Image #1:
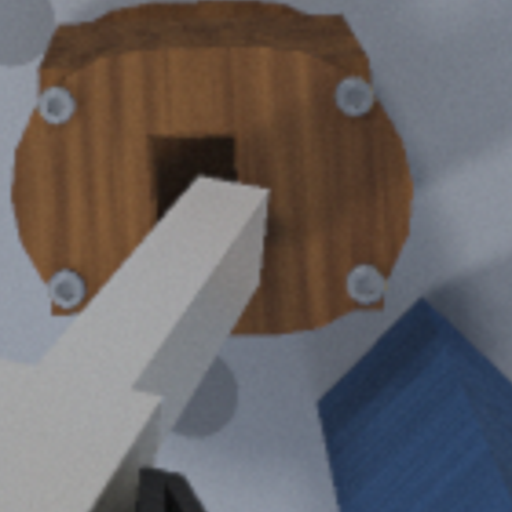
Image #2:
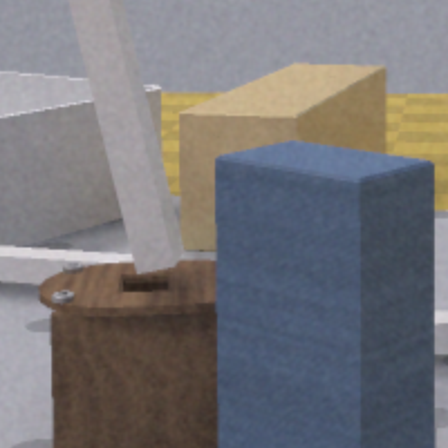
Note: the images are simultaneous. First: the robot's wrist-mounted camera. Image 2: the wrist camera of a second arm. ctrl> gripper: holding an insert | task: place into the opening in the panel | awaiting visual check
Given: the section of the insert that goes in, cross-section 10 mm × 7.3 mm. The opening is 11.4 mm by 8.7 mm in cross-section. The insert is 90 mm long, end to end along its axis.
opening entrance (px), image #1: (197, 191)
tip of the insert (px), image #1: (228, 230)
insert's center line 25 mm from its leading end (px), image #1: (175, 304)
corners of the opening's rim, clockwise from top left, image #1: (152, 139), (235, 137), (241, 244), (158, 245)
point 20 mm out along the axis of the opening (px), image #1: (198, 241)
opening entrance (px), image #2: (145, 282)
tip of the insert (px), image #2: (161, 262)
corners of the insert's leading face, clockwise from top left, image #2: (147, 257), (184, 250), (175, 266), (137, 274)
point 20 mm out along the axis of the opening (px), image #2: (143, 178)
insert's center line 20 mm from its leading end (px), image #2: (135, 160)
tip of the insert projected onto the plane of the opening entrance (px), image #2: (161, 286)
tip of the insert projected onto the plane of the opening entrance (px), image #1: (227, 218)
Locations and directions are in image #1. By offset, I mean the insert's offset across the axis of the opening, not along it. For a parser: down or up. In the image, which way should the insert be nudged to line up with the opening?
up
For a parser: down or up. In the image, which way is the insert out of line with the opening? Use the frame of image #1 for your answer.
down
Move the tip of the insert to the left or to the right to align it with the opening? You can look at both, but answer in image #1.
left
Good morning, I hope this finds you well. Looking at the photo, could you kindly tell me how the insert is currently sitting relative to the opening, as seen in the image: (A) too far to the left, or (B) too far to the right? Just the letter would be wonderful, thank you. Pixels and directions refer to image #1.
B
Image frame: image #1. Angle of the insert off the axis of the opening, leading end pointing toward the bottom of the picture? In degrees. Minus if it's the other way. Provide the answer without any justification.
-1
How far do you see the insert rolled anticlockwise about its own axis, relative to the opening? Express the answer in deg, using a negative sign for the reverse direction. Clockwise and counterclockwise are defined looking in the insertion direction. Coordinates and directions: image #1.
-9
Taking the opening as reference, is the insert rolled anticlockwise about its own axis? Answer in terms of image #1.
no
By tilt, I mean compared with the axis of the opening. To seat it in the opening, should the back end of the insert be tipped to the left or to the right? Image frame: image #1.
right
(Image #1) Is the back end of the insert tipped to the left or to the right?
left
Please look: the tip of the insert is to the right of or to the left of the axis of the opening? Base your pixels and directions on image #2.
right
